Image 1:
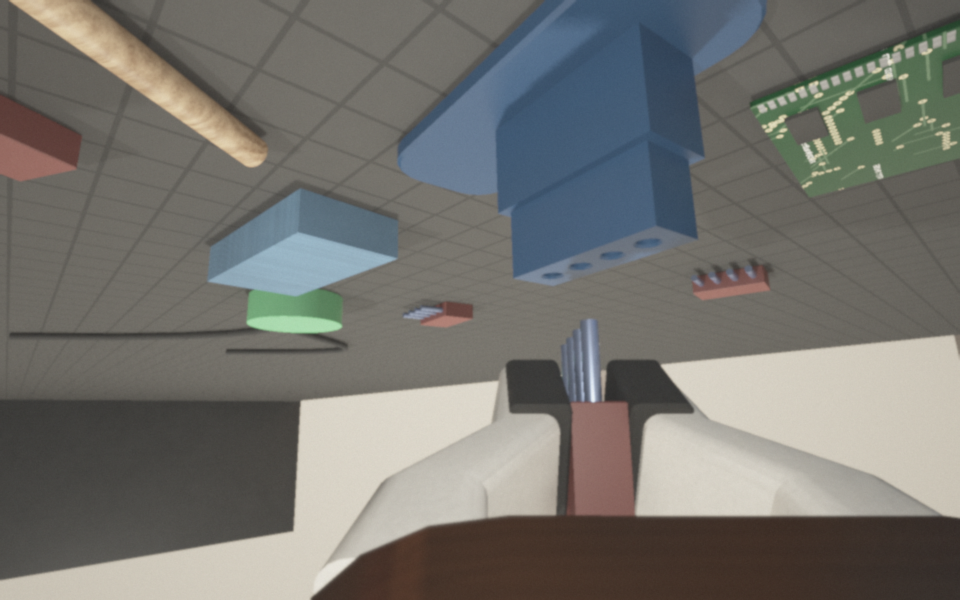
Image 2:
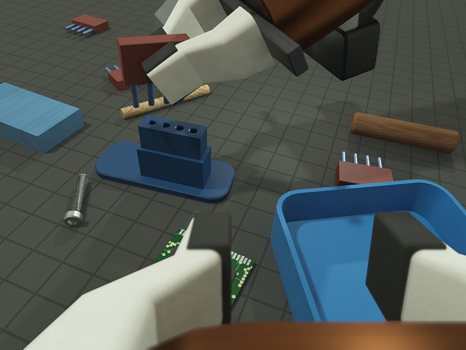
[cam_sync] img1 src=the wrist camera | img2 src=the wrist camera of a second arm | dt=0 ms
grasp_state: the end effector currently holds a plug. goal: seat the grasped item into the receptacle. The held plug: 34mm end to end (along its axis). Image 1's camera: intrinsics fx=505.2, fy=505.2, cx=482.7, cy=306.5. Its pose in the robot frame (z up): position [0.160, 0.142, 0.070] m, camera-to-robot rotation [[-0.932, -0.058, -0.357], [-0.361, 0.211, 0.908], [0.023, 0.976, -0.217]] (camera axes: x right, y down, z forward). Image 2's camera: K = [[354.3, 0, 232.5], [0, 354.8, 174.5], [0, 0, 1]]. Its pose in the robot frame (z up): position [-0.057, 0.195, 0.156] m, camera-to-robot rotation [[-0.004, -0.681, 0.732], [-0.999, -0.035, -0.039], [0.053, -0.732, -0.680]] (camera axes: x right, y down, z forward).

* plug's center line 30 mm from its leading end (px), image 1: (584, 494)

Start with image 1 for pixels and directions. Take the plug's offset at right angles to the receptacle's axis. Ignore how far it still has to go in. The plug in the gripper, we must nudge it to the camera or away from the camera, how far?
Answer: To the camera, 5 mm.

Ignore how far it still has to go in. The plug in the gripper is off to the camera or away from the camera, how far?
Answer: Away from the camera, 5 mm.
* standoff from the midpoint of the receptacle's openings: 13 mm
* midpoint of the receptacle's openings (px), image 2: (172, 126)

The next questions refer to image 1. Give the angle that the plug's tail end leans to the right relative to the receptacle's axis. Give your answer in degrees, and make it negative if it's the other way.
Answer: -1
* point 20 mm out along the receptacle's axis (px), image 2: (170, 94)

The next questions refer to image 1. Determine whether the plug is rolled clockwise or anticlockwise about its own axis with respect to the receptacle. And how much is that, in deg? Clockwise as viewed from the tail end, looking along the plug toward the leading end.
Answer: anticlockwise, 36°

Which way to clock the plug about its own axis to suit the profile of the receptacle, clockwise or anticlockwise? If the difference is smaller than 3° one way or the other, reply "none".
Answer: clockwise
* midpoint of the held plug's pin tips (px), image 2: (159, 103)

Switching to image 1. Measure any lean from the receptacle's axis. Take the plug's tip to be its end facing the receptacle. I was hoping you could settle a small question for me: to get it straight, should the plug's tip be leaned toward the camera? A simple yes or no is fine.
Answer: Yes
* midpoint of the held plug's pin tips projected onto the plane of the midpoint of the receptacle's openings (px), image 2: (161, 124)

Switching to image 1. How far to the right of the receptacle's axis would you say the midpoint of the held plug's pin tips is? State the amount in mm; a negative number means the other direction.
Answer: -5

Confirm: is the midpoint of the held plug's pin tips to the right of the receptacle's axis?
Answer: no
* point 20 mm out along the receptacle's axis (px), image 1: (603, 364)
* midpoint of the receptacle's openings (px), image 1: (595, 261)
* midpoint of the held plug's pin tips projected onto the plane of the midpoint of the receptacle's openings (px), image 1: (572, 269)
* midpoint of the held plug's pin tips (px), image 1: (577, 334)

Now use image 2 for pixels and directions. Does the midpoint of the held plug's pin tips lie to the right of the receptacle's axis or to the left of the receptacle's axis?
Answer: left

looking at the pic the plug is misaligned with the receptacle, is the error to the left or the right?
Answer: to the left
